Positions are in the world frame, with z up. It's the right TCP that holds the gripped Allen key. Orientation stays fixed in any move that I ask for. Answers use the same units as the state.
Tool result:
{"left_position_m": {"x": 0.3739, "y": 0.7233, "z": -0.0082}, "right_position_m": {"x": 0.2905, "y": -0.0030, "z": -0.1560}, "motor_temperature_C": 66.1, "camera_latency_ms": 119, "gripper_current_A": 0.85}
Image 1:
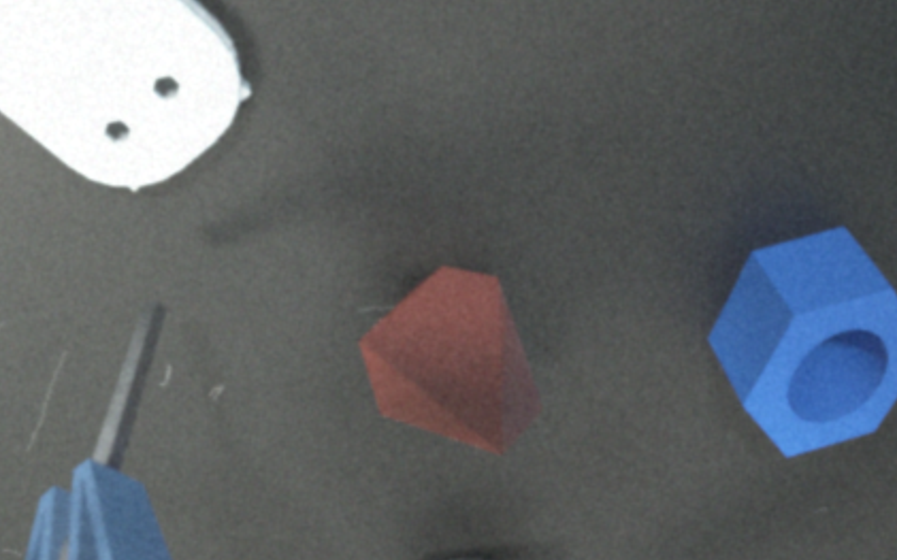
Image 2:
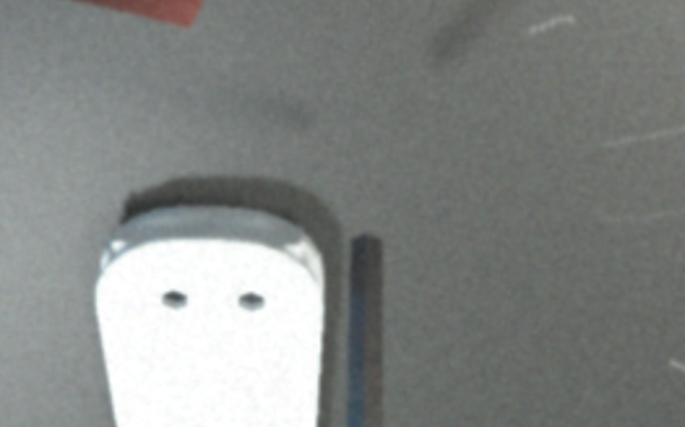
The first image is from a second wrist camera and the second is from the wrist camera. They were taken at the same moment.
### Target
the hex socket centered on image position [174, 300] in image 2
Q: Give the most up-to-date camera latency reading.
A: 119 ms
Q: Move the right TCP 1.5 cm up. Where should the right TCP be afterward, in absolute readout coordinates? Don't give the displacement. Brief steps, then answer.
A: Now at {"x": 0.2905, "y": -0.0030, "z": -0.1560}
Move by {"x": 0.0000, "y": 0.0000, "z": 0.0150}
x: 0.2905 + 0.0000 = 0.2905
y: -0.0030 + 0.0000 = -0.0030
z: -0.1560 + 0.0150 = -0.1410
Final answer: {"x": 0.2905, "y": -0.0030, "z": -0.1410}
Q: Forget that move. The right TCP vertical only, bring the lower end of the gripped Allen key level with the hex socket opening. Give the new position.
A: {"x": 0.2905, "y": -0.0030, "z": -0.1674}
